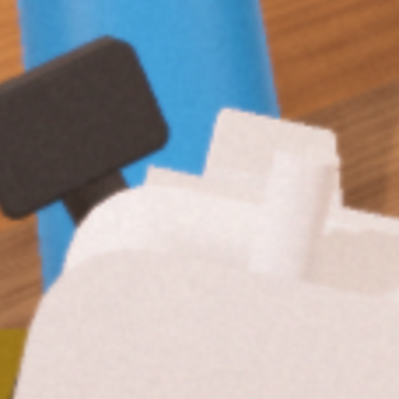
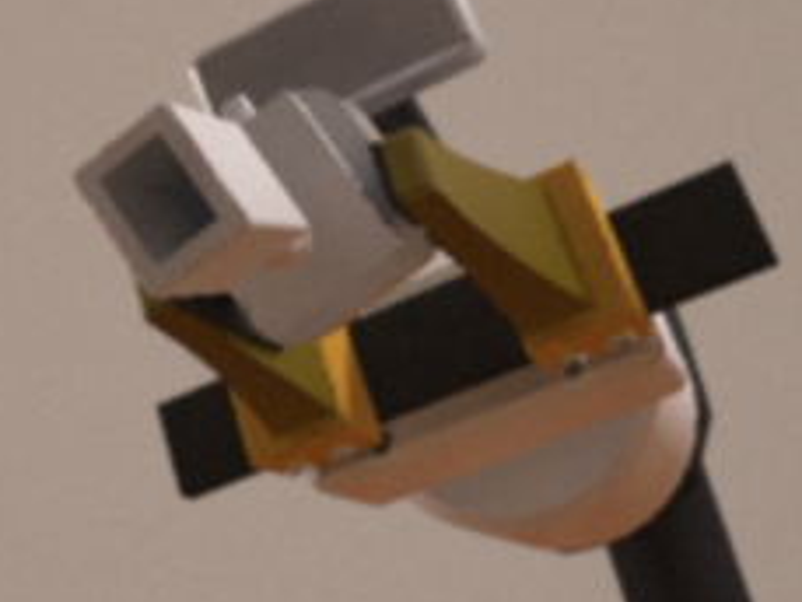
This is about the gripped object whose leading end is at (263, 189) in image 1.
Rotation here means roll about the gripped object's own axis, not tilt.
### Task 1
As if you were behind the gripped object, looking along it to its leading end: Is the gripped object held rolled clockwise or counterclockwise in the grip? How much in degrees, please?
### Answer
13° clockwise

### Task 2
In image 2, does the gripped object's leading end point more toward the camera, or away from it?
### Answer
toward
